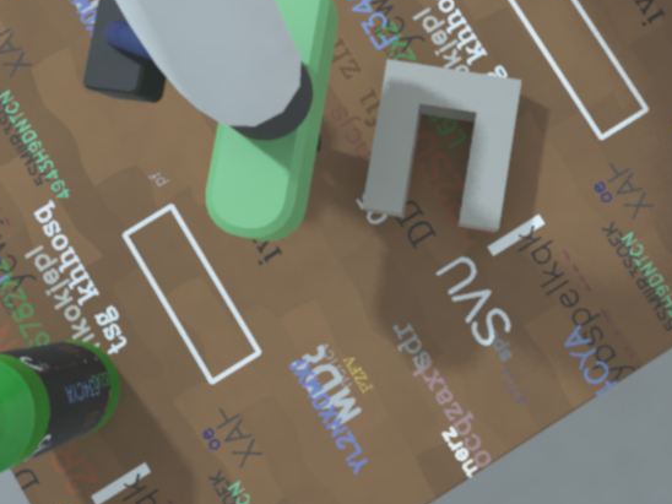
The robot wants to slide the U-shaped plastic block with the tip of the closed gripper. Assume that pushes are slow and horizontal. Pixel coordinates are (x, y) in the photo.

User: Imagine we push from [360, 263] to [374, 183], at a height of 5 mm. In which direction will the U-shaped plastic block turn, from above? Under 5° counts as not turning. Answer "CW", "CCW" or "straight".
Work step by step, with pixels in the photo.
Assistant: In the photo, it goes mostly up.
The center of mass is at [443, 138].
The push's line passes left of the center of mass.
Pushing up, left of the center of mass, turns it clockwise.
Answer: CW
